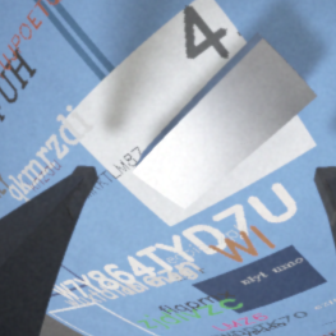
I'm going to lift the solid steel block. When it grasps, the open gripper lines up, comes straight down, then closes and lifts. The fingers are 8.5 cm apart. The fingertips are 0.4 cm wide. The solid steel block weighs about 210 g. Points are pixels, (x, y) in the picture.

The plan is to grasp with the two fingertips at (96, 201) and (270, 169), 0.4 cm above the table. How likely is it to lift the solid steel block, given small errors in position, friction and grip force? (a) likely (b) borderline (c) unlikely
c
